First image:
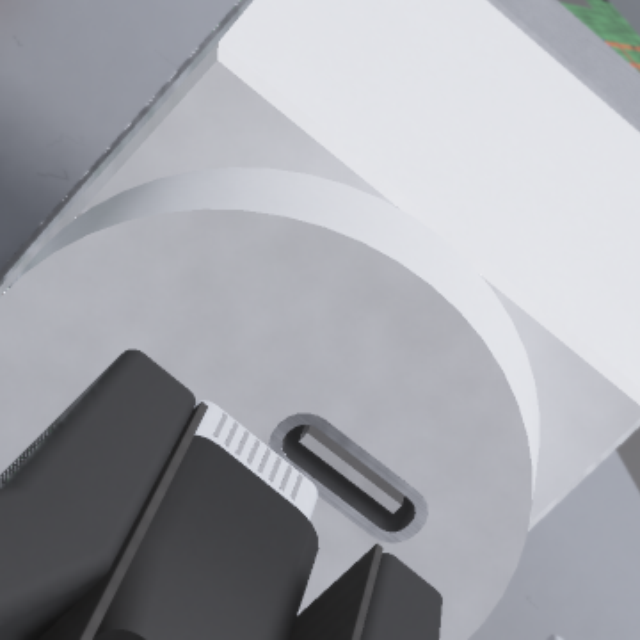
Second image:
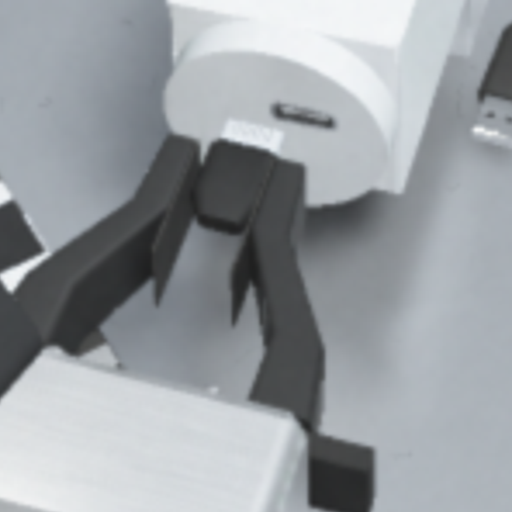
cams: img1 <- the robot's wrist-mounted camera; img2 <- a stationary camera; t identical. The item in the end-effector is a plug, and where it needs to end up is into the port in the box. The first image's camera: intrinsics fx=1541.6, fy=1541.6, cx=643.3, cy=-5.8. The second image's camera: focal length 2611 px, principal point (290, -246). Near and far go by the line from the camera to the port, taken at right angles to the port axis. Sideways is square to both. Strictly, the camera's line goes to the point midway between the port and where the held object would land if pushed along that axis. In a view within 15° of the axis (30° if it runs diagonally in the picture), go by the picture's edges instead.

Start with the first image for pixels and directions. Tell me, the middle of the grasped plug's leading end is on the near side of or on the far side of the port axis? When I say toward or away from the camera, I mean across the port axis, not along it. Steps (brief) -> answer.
The first image: tip at (249, 456), port at (349, 478)
The second image: tip at (255, 130), port at (304, 117)
Let g be the gap along the axis, d the offset away from the first image's camera, and s the offset to the right in the first image
s ≈ -9.3 mm
In the first image it looks 0.5 mm out along the axis: 0.58 g + 0.81 d + 0.04 s = 0.5
In the second image it looks 7.0 mm out along the axis: 0.8 g + 0.48 d - 0.35 s = 7.0
Solving: g = 7.1 mm, d = -4.0 mm
Final answer: Near side

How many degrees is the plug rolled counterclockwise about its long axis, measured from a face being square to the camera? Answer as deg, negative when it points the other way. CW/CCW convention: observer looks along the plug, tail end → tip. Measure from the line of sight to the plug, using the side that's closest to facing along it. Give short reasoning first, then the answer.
Across its tip, its midline runs from (186, 405) to (311, 506)
Square to the camera, that would run from (171, 427) to (325, 485)
So it's rolled about 21° clockwise
Final answer: -21

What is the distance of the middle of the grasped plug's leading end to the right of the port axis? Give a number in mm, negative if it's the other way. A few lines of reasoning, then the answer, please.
Tip at (249, 456), port at (349, 478)
Gap along the axis ≈ 6.9 mm
Pushed straight in, it lands at (267, 413)
Its miss has a component of 98.9 px left
Scale that way ≈ 10.67 px/mm
Offset = 98.9 / 10.67 = 9.3 mm
Final answer: -9.3
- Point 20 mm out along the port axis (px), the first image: (303, 621)
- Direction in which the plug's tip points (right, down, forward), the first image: [0.00, -0.29, 0.96]
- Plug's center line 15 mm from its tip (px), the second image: (236, 179)
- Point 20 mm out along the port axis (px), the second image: (280, 182)
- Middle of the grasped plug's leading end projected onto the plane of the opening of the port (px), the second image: (263, 107)

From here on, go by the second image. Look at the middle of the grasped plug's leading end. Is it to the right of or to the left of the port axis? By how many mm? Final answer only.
9.8 mm left

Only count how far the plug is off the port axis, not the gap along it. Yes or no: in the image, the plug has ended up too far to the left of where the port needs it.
Yes
